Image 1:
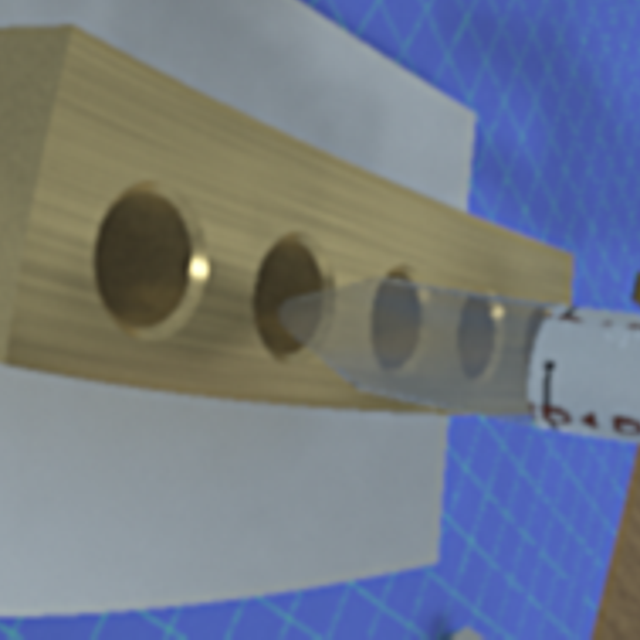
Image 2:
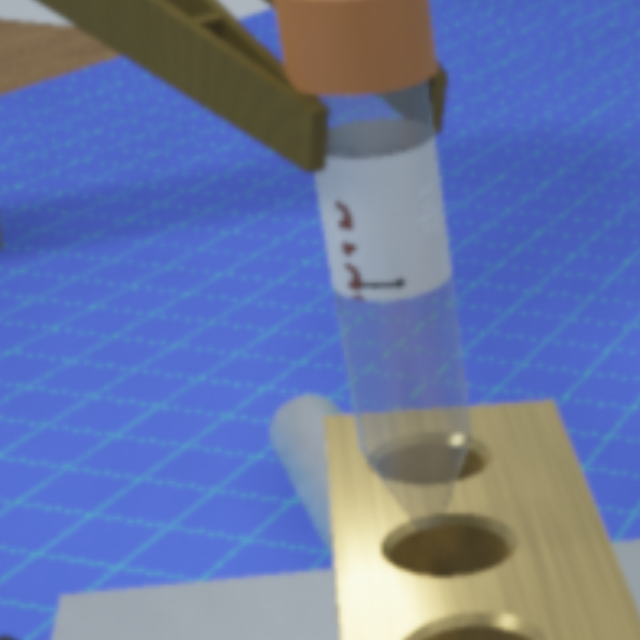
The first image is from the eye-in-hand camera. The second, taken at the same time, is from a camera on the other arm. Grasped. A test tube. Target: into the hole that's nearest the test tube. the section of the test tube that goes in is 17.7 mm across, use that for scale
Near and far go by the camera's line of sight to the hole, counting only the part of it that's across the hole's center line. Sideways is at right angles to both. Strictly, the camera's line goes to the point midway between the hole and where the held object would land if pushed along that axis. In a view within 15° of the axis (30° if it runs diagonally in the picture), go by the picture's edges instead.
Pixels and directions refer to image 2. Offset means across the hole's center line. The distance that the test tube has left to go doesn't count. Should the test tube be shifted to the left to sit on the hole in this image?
No
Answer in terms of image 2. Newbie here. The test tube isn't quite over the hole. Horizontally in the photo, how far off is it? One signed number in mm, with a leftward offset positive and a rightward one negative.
+3.2 mm
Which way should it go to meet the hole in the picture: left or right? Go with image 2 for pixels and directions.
Right
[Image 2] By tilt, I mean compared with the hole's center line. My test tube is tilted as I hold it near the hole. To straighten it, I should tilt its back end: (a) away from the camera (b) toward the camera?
a
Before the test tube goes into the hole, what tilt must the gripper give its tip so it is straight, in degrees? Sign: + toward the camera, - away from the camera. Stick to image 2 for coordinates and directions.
+4°
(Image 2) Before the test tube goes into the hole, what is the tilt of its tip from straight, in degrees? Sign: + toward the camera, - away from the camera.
-4°
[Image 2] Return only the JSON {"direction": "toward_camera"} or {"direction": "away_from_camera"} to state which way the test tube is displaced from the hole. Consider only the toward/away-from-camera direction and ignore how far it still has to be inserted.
{"direction": "away_from_camera"}
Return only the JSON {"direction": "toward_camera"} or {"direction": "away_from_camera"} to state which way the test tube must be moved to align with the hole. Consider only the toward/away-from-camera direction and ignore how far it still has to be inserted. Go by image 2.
{"direction": "toward_camera"}
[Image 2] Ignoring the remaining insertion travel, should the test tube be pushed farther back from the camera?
No.
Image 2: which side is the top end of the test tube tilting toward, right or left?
left
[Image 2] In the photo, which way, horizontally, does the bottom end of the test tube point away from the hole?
Right
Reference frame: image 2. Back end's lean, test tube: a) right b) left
b
